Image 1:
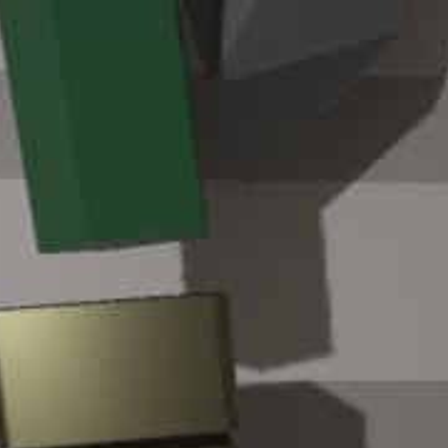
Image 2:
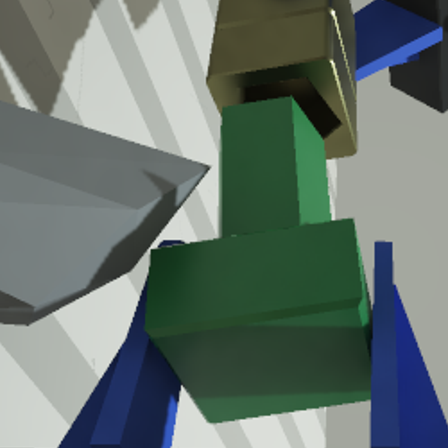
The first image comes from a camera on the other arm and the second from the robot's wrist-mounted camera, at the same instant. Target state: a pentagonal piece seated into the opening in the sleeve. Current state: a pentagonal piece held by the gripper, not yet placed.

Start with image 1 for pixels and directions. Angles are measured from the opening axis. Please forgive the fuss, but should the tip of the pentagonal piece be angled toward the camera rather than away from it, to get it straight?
Yes
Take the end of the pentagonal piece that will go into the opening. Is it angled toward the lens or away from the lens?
Away from the lens
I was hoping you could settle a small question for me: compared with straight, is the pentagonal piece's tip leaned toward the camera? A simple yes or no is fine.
No
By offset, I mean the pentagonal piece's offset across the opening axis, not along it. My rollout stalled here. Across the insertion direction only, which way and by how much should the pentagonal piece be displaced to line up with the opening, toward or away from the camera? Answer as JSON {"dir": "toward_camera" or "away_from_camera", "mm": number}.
{"dir": "toward_camera", "mm": 2.4}
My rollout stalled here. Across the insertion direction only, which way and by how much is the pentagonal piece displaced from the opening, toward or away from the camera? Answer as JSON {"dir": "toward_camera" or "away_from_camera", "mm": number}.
{"dir": "away_from_camera", "mm": 2.4}
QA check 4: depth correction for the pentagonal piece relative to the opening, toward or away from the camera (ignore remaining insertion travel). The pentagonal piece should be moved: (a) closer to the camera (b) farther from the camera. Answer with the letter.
a
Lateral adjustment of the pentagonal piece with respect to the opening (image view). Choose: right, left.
Left
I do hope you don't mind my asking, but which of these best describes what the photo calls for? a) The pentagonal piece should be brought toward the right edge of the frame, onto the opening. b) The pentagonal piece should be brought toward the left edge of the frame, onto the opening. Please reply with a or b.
b
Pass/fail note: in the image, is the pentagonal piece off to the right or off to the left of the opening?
Off to the right
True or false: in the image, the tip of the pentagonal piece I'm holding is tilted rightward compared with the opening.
True
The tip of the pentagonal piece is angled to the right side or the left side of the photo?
It is angled to the right side.
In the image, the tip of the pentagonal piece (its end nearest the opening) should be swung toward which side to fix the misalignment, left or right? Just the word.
left
